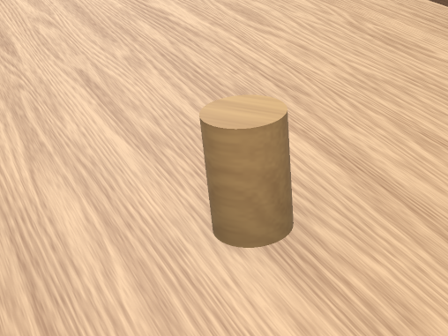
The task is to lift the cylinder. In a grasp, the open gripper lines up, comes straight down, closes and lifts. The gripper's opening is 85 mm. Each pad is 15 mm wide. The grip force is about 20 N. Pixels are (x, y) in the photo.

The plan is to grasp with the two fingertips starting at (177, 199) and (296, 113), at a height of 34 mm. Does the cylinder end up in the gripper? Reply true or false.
true
